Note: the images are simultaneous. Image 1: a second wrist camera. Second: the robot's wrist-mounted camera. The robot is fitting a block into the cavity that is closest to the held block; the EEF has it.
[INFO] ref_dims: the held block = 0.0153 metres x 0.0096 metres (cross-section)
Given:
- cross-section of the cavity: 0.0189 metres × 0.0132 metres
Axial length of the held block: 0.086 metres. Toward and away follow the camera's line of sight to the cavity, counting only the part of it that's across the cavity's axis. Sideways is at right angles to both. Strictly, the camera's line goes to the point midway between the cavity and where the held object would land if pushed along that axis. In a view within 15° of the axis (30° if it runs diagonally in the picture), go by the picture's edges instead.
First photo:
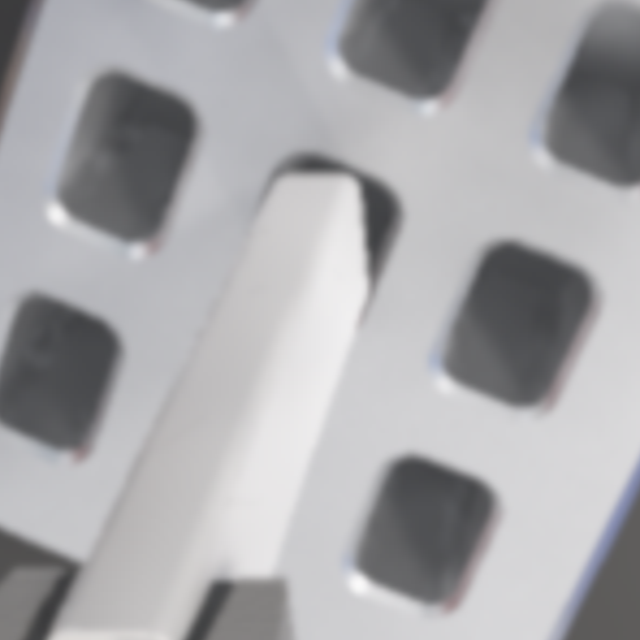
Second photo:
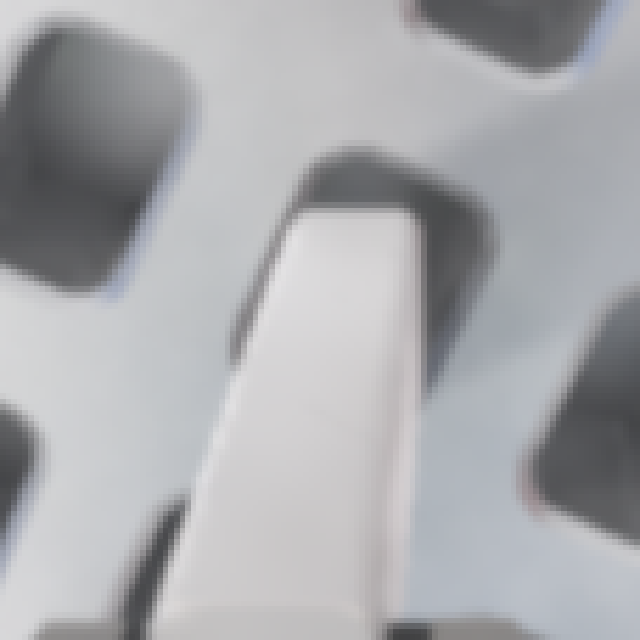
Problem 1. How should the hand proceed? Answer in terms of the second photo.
Twist the block 25° clockwise, as seen from its tail end. Then push it straight in.
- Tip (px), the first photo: (320, 239)
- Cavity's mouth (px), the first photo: (317, 248)
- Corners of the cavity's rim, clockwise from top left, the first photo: (291, 150), (403, 198), (343, 342), (235, 295)
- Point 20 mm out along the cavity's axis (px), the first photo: (279, 324)
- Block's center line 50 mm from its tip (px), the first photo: (223, 471)
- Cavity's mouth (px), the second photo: (362, 295)
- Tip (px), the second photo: (355, 311)
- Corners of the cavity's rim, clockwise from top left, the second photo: (334, 144), (499, 219), (389, 441), (228, 370)
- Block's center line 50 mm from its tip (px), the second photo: (314, 516)
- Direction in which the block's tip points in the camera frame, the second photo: [0.00, -0.44, 0.90]
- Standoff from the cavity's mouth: 0.4 mm
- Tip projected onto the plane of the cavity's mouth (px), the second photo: (355, 309)
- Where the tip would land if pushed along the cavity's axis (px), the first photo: (321, 238)

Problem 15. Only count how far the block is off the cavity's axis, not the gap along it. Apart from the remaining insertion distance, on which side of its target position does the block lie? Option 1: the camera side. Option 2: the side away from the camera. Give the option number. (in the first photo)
1

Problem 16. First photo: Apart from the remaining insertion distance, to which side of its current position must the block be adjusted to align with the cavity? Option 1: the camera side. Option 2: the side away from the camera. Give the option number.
2
